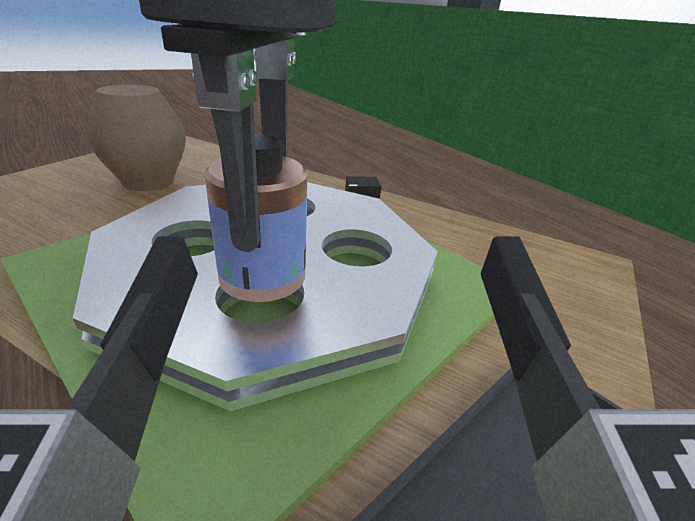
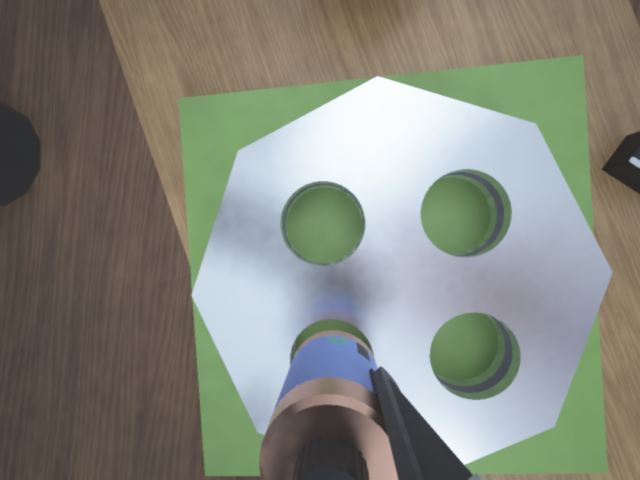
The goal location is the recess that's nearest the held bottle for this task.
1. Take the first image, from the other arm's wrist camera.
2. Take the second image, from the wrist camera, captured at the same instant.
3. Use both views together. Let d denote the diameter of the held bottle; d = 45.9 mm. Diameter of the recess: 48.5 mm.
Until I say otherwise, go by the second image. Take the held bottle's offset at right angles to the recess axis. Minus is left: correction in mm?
-1.5 mm
